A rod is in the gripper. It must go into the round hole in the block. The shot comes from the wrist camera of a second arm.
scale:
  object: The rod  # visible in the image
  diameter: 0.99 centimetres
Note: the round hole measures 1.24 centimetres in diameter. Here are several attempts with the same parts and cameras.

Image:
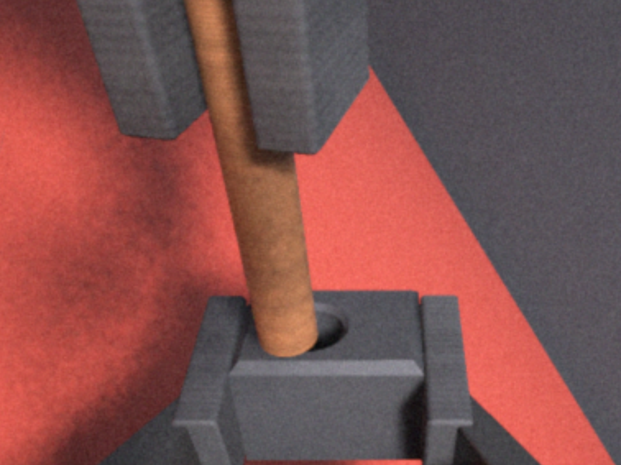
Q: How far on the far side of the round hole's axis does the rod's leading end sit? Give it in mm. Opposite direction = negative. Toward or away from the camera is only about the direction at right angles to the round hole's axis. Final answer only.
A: -10
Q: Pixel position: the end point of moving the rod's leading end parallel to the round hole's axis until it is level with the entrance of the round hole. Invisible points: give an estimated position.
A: (292, 363)
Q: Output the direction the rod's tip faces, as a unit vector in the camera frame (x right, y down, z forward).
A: [0.02, 0.73, 0.68]
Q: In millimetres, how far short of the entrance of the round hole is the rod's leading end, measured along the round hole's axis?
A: 6 mm

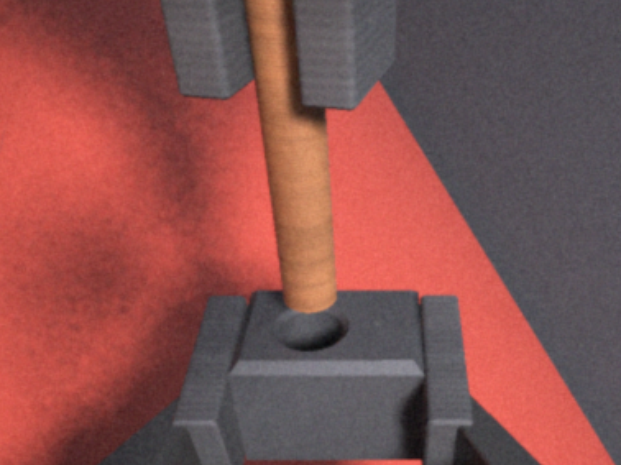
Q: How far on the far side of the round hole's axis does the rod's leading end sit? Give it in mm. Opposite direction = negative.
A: +2
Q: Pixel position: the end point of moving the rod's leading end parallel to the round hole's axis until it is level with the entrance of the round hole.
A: (313, 320)
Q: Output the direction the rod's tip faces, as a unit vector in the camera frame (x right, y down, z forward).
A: [0.00, 0.75, 0.66]
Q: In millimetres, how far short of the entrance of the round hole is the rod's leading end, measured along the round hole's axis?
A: 6 mm

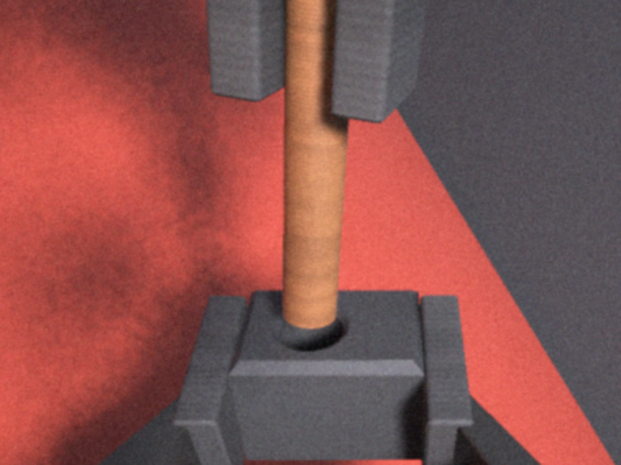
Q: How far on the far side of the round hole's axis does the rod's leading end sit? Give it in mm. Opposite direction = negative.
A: 0
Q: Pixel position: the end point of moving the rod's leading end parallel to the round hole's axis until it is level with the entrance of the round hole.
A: (310, 327)
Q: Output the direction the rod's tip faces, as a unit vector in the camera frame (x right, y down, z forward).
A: [-0.10, 0.82, 0.56]
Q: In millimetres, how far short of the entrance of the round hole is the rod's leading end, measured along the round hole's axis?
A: 4 mm

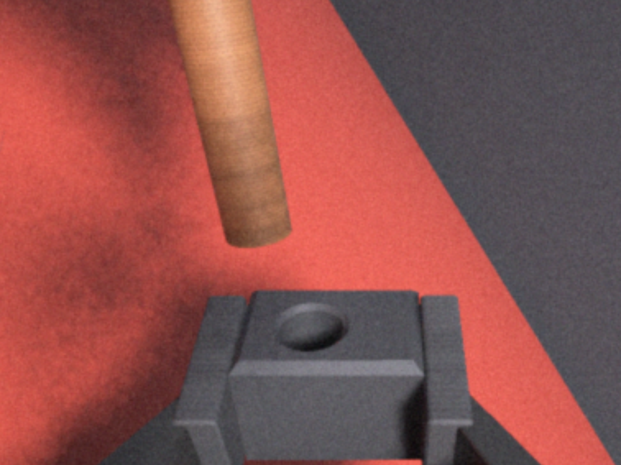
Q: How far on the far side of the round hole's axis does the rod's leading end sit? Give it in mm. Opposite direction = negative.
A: -10
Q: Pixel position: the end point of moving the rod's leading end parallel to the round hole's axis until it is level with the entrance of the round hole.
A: (279, 365)
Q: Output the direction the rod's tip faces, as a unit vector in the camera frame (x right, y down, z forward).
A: [0.09, 0.85, 0.53]
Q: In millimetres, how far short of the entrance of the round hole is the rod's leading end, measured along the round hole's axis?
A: 27 mm

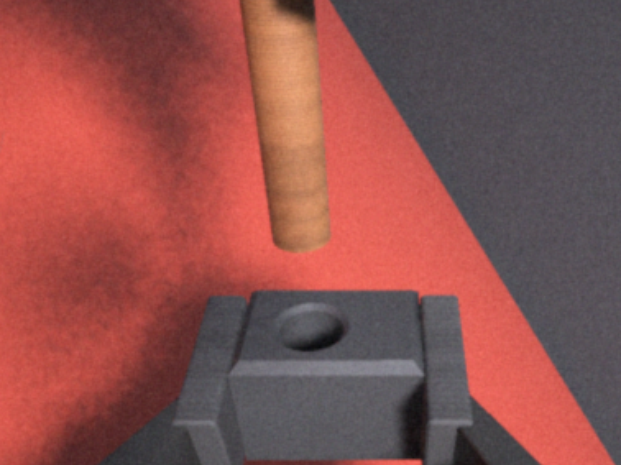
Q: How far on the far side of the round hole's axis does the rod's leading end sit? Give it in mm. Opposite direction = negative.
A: 0
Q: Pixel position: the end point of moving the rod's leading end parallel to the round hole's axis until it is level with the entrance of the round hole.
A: (311, 326)
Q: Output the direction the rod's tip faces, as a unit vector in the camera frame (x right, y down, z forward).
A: [0.01, 0.78, 0.63]
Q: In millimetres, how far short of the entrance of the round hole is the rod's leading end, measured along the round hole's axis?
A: 19 mm

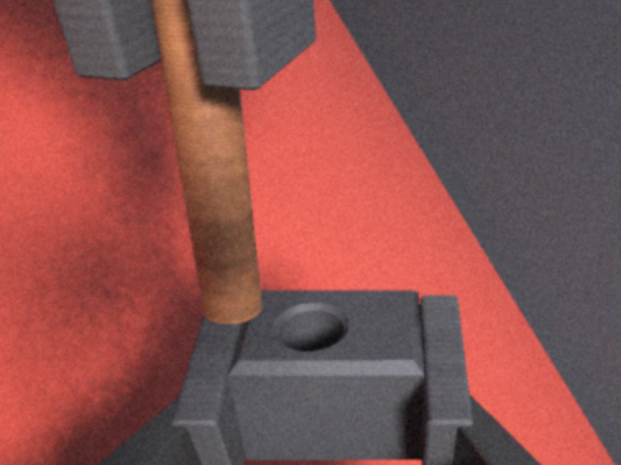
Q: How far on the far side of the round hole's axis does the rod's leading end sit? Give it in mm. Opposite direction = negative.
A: -5
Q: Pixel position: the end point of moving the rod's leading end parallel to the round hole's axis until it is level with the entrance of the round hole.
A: (241, 352)
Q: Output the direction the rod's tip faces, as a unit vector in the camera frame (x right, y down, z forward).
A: [-0.02, 0.83, 0.55]
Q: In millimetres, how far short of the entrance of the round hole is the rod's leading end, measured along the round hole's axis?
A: 10 mm

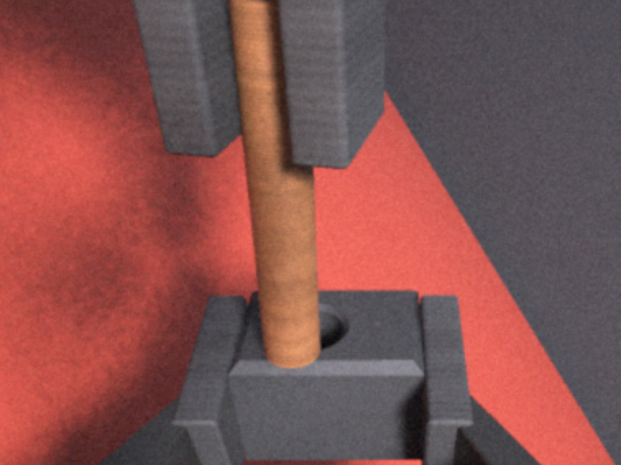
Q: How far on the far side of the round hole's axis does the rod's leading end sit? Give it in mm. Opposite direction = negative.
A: -7
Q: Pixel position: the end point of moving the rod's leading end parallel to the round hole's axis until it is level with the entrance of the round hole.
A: (292, 351)
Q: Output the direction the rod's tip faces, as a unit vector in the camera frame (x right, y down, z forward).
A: [-0.03, 0.79, 0.61]
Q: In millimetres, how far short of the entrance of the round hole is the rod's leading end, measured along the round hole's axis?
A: 0 mm

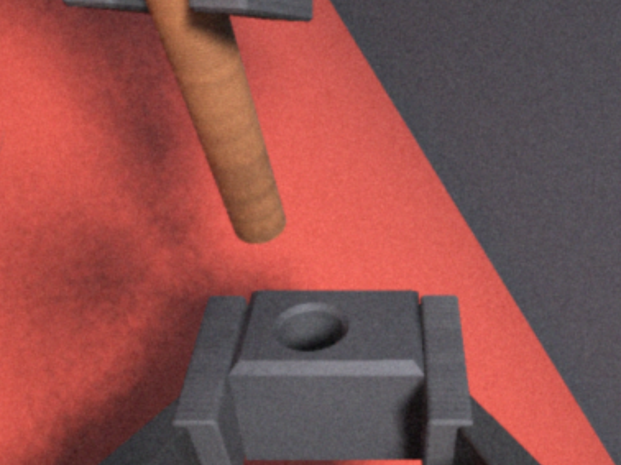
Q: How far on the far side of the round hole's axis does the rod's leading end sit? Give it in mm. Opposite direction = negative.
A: +12
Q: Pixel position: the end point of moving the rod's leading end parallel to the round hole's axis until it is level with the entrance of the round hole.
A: (270, 292)
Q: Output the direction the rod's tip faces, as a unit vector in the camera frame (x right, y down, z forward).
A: [0.07, 0.57, 0.82]
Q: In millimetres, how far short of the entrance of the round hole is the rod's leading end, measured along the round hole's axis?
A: 16 mm
